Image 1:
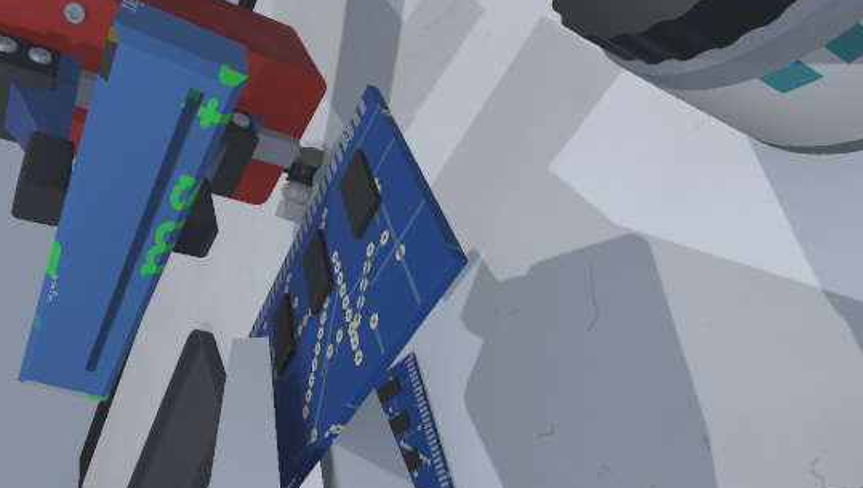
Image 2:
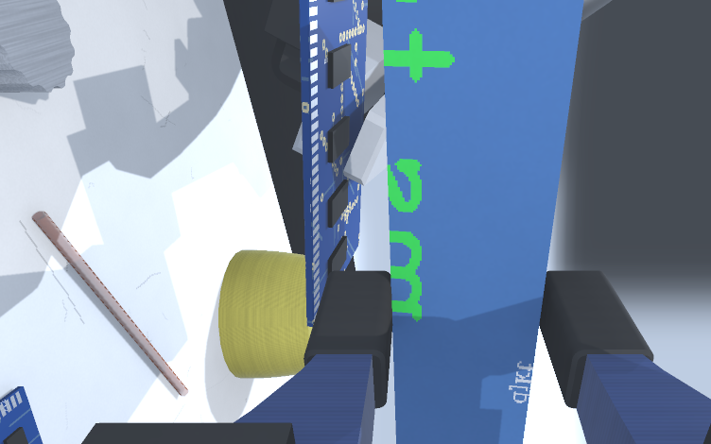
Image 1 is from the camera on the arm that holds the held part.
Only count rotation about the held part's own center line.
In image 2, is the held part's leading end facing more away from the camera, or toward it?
toward
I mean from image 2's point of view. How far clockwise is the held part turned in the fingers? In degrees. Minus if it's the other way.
-20.6
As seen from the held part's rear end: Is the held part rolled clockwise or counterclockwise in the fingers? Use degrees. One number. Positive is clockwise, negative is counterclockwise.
20.6
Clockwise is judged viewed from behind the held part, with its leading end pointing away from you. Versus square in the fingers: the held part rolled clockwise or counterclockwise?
clockwise
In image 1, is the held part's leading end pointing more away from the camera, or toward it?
away
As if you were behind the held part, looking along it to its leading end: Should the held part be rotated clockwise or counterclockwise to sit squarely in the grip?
counterclockwise
